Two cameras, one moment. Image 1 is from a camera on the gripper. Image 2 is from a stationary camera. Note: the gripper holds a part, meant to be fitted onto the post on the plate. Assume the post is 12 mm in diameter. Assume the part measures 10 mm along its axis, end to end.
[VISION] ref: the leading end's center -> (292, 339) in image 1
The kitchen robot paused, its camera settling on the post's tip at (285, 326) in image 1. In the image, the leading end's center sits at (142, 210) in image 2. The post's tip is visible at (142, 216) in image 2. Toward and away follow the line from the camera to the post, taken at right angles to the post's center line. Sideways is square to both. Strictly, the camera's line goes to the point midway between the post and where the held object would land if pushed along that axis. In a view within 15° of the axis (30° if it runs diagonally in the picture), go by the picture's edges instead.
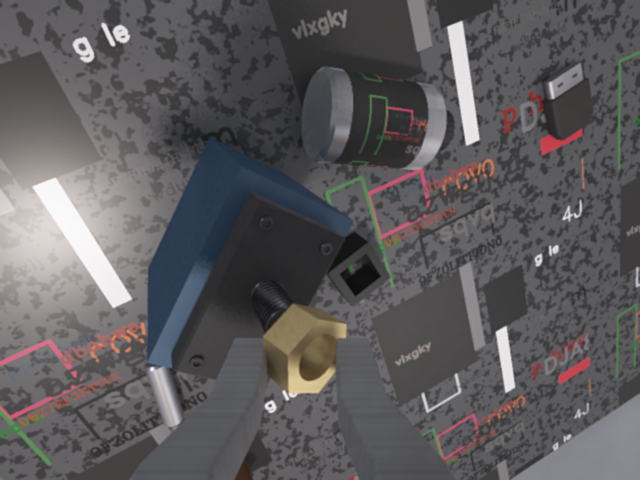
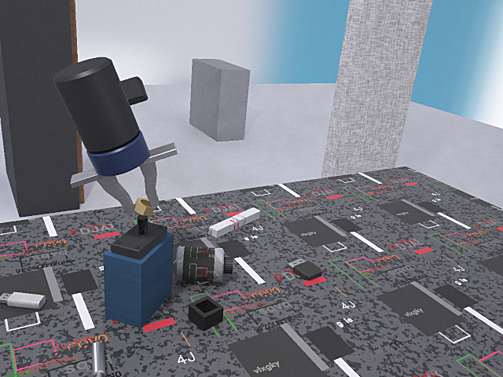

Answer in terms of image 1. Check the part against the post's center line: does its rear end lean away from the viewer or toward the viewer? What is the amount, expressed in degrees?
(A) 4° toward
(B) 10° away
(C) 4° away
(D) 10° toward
B
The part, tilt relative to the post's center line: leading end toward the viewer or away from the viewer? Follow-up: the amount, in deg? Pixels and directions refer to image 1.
10° toward
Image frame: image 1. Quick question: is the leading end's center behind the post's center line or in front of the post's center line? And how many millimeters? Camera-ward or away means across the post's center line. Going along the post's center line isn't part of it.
0 mm
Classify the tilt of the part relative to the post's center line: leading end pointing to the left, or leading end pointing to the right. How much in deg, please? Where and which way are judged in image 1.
19° left
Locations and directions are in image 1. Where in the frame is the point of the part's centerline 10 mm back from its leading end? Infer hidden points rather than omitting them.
(318, 357)
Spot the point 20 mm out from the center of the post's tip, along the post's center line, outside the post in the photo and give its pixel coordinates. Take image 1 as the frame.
(309, 369)
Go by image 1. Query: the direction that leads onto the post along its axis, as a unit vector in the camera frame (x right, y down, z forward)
[-0.35, -0.33, 0.88]
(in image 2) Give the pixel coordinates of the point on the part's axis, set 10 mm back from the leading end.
(146, 203)
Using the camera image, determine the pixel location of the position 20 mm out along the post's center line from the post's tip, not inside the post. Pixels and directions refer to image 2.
(142, 199)
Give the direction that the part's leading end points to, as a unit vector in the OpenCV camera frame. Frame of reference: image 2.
[-0.45, 0.84, 0.30]
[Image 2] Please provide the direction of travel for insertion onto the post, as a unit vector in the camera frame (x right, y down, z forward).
[-0.09, 0.92, 0.38]
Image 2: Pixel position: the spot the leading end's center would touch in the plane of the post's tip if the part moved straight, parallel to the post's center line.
(142, 216)
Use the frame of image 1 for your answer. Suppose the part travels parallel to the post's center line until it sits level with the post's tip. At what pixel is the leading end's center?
(285, 326)
